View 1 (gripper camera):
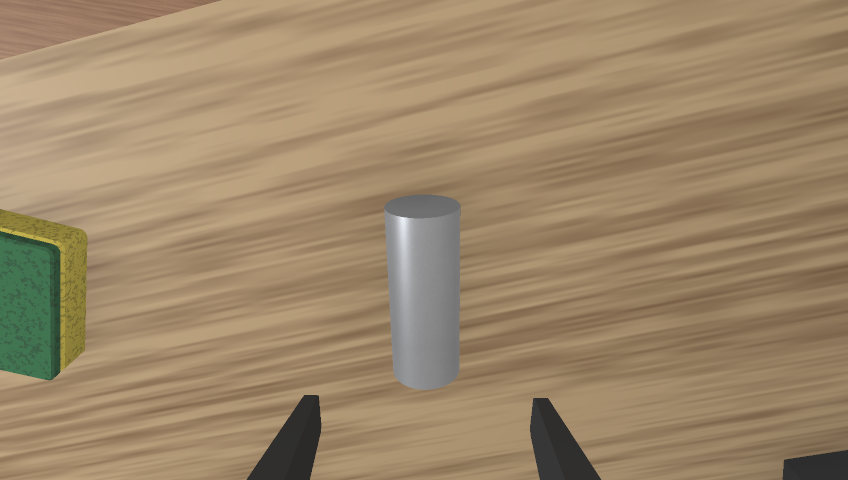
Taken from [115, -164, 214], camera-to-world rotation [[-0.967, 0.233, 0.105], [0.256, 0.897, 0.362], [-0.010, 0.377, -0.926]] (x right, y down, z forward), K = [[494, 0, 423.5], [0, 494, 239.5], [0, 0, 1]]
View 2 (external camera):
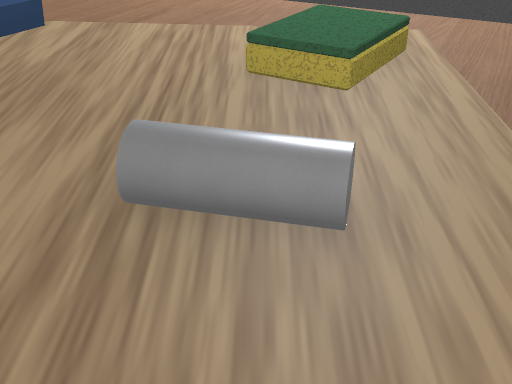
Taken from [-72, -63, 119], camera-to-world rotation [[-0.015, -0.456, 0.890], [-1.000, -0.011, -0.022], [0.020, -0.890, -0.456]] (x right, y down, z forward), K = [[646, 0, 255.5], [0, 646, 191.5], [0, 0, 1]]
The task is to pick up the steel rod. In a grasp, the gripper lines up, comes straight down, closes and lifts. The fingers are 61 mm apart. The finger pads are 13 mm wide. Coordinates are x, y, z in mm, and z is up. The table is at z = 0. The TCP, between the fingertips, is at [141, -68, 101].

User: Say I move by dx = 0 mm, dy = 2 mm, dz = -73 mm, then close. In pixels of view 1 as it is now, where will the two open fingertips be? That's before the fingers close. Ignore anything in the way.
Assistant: [357, 294] and [500, 296]

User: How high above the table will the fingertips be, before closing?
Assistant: 28 mm

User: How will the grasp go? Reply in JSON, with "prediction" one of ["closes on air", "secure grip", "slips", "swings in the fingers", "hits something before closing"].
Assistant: {"prediction": "slips"}

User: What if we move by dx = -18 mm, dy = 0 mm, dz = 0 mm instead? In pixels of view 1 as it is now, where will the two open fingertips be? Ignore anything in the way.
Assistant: [380, 398] and [594, 400]

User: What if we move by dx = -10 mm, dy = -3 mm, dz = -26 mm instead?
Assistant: [361, 343] and [543, 345]
